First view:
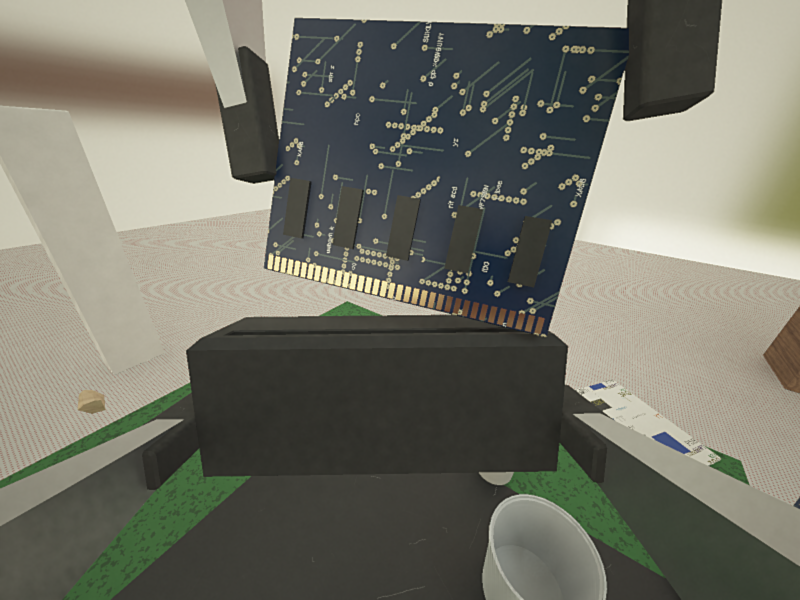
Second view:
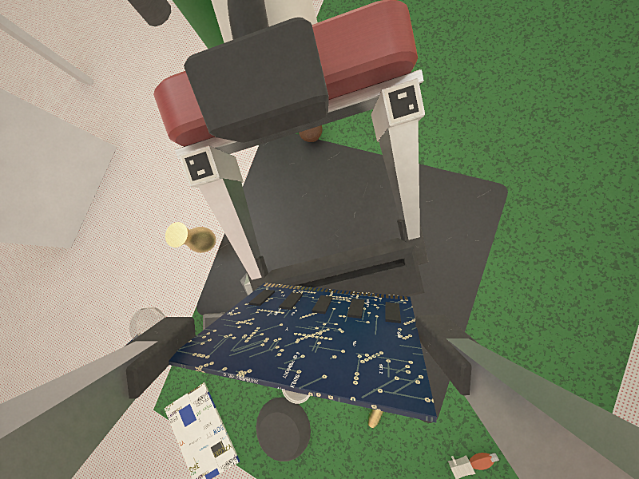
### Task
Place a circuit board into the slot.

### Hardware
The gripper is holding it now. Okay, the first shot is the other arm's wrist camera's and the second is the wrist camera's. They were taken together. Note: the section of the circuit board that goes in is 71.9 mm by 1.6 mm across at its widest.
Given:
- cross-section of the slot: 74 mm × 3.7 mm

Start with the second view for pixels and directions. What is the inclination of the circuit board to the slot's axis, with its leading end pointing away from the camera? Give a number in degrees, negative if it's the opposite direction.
-4
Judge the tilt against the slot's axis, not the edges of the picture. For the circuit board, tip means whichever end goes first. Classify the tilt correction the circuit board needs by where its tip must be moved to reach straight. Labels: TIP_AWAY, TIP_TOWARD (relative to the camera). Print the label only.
TIP_AWAY
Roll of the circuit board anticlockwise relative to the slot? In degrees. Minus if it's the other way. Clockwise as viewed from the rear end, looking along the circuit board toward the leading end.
-15
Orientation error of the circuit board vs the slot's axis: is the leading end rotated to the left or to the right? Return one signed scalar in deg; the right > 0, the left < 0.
11
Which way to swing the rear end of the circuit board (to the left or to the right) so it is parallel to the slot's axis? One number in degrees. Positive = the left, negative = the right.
-11
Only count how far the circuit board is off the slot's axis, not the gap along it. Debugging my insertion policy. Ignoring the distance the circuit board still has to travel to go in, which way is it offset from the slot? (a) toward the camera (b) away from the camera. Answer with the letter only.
b
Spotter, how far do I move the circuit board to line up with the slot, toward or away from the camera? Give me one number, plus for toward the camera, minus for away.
+3.1 mm
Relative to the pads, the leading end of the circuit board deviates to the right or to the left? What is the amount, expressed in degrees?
right, 16°
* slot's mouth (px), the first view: (385, 330)
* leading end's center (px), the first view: (390, 299)
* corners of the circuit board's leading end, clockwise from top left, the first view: (268, 269), (271, 269), (537, 334), (539, 335)
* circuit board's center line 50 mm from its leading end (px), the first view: (434, 76)
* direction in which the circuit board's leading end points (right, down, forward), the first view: [-0.20, 0.97, 0.16]
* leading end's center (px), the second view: (331, 290)
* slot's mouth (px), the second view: (332, 279)
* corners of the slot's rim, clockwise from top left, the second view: (264, 293), (403, 258), (405, 265), (266, 299)
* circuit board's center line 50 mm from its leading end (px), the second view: (294, 359)
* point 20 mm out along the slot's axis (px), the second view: (332, 294)
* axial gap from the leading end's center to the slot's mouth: 7.2 mm
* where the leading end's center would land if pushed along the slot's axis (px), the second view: (331, 285)
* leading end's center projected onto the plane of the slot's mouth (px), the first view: (391, 327)
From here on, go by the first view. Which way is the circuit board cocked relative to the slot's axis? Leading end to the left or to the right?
left
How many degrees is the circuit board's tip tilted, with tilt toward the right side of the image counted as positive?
-12°
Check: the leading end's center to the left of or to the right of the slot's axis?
right
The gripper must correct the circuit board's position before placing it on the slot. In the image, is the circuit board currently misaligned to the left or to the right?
To the right
